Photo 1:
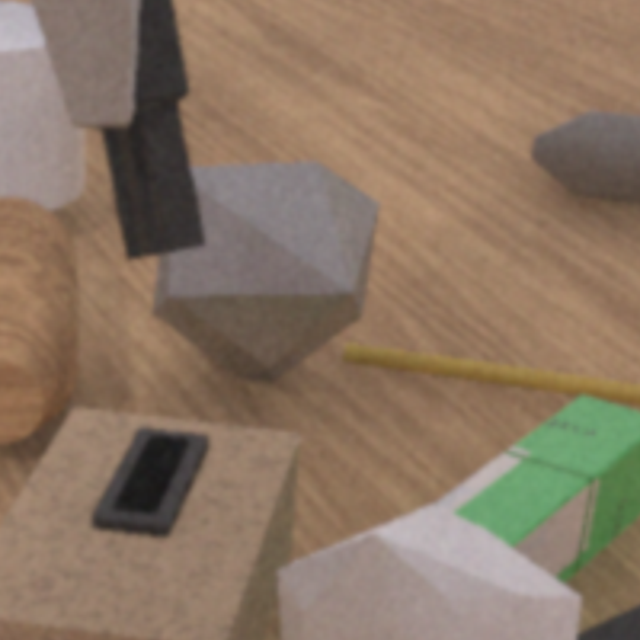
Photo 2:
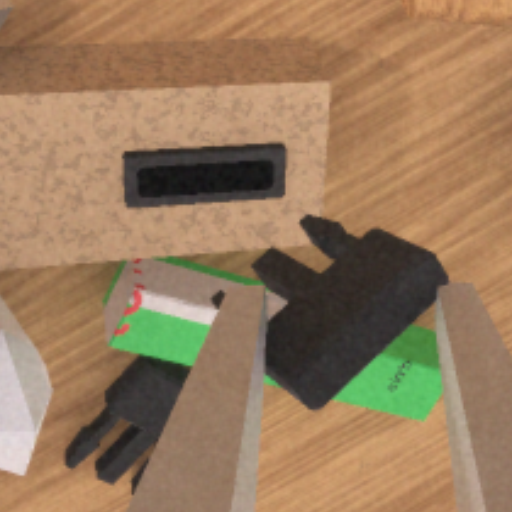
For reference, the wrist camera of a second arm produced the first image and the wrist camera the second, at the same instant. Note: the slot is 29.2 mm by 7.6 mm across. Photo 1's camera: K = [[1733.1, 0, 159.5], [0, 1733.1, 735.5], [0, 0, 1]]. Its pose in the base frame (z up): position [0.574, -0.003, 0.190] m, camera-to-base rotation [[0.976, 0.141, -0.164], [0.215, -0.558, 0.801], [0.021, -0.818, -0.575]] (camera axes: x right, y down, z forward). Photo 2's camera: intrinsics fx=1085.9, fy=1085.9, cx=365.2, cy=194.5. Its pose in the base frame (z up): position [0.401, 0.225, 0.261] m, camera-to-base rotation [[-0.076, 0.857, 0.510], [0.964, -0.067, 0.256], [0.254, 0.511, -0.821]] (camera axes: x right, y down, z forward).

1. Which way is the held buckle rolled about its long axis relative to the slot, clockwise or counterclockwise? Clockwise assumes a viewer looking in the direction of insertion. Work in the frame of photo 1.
Counterclockwise

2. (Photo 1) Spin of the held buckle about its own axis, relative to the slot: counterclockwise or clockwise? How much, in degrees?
Counterclockwise, 31°

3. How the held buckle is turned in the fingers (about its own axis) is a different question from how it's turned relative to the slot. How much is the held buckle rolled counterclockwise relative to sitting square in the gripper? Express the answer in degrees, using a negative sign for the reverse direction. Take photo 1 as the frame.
+32

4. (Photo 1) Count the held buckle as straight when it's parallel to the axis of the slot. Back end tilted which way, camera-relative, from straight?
Away from the camera.

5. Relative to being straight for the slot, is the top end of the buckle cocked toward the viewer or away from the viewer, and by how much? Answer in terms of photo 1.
Away from the viewer, 19°

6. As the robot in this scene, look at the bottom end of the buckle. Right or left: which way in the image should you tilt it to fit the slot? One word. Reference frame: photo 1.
left

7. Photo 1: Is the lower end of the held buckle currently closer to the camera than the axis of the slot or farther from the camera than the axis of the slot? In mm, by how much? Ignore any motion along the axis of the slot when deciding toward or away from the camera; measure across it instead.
Farther, 6.9 mm

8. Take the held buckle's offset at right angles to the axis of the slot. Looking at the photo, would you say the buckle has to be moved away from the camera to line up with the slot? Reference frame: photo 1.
No

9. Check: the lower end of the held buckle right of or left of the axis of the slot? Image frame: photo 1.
Right

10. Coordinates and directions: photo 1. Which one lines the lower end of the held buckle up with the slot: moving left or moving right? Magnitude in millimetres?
Left, 1.1 mm
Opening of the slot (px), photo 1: [153, 472]
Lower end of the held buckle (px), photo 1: [164, 253]
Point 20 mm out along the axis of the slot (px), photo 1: [155, 359]
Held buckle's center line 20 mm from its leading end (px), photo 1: [139, 122]
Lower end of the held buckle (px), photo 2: [268, 266]
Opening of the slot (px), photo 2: [206, 178]
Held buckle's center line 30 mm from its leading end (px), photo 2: [347, 314]
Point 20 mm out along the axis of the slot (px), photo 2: [220, 228]
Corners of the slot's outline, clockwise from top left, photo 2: [136, 167], [274, 159], [273, 189], [137, 198]
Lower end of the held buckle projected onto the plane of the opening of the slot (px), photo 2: [239, 175]
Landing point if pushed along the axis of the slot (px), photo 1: [160, 454]
